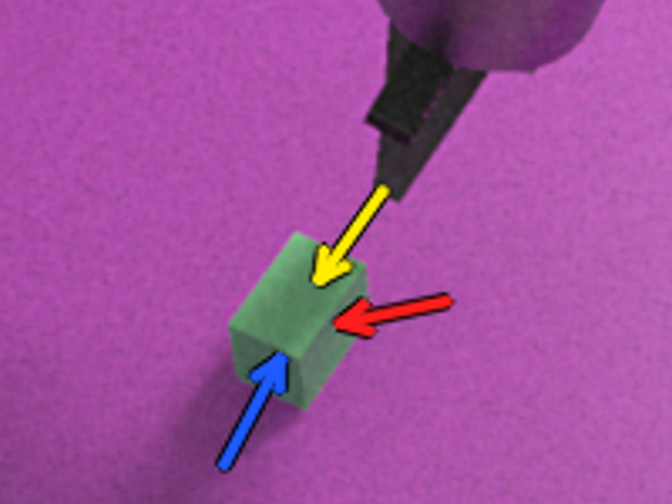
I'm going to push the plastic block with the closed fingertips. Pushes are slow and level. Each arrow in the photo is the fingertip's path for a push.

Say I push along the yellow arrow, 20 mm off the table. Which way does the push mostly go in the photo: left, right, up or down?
down

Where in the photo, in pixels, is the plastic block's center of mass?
(300, 321)

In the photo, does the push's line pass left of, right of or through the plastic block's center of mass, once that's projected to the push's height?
Through it

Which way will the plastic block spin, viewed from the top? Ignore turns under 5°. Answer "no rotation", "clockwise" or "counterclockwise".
no rotation
